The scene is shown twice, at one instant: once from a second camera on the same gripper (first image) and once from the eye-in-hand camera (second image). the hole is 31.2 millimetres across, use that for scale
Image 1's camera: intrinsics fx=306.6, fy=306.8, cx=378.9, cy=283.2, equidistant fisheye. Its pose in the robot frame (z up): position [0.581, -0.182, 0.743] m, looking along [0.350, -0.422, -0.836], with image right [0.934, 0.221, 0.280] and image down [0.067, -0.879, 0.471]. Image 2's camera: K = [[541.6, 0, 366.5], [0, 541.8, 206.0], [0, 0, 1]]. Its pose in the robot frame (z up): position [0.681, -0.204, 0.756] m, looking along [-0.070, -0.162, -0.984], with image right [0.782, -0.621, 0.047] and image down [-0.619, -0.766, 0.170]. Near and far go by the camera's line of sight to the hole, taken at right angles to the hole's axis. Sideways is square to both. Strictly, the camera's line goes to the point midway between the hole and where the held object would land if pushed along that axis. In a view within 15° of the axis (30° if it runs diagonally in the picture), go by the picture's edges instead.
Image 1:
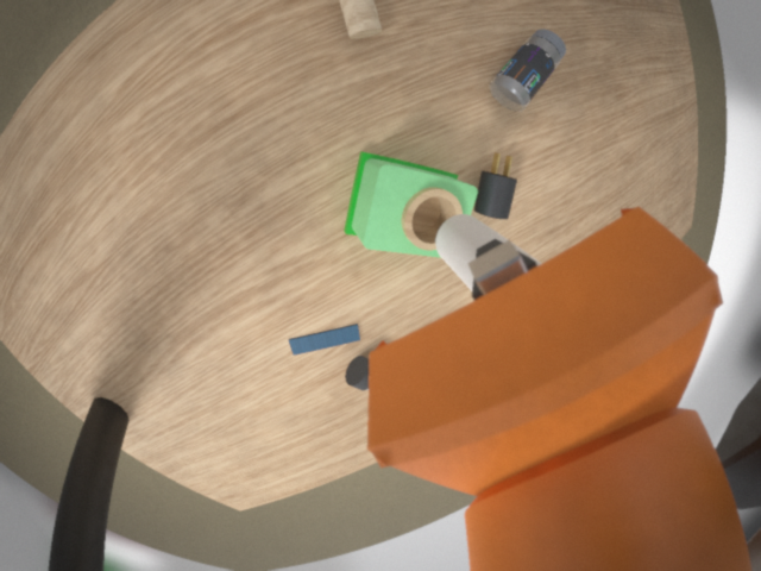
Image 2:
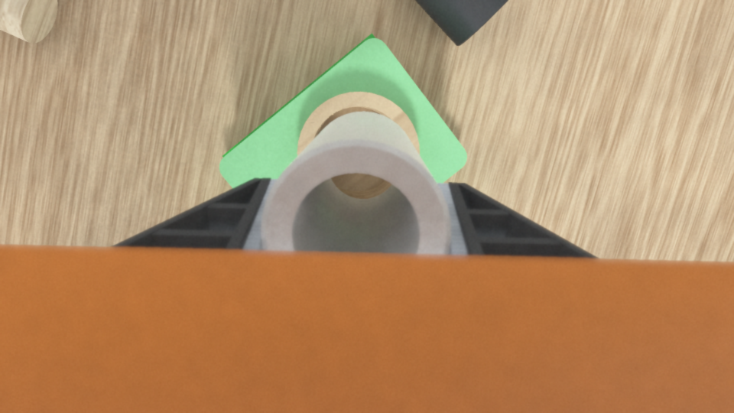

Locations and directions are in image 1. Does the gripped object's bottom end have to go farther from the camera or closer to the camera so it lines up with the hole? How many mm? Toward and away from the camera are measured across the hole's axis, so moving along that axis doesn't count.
0.0 mm
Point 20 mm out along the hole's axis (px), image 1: (449, 231)
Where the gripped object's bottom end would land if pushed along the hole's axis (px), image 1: (434, 221)
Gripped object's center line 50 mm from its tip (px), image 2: (358, 207)
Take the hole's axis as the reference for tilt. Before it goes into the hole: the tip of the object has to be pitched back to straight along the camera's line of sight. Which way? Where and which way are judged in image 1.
Toward the lens
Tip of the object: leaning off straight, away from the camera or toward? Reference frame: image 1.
Away
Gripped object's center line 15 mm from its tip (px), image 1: (472, 249)
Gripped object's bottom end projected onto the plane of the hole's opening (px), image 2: (359, 155)
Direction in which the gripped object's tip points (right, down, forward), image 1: [-0.20, -0.48, 0.86]
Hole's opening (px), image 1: (434, 220)
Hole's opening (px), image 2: (358, 154)
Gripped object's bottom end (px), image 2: (363, 164)
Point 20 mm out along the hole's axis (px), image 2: (361, 159)
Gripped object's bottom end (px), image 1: (460, 239)
